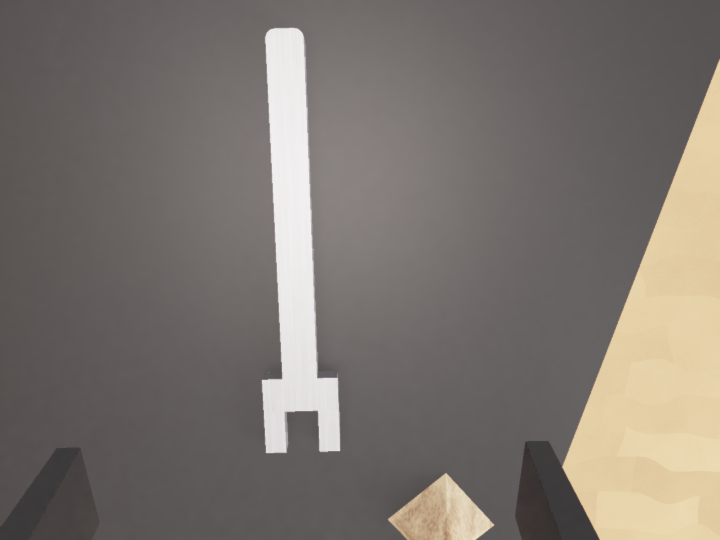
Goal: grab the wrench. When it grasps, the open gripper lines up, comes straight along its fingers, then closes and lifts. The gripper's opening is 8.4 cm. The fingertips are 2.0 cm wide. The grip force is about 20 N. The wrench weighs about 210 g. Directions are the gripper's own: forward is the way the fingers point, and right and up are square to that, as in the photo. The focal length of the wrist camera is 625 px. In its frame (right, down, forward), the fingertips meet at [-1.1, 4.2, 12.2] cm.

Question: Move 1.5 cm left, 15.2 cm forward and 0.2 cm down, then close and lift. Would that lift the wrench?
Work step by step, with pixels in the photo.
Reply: Open fingertips: [192, 216] and [394, 214]
Their height above the table: 0.9 cm
Way in: clear.
The fingers overlap it by 0.2 cm from their tips.
Width at the pads: 1.4 cm
Once gripped, the pads press on it head-on.
Weight: about 210 g
Center of mass: [295, 271]
The pads can hold that.
Answer: Yes.

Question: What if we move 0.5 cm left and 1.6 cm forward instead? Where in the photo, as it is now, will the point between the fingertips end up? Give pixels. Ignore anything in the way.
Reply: [286, 430]

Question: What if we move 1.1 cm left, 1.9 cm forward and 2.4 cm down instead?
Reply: [270, 502]

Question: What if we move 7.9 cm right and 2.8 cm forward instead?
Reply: [646, 391]
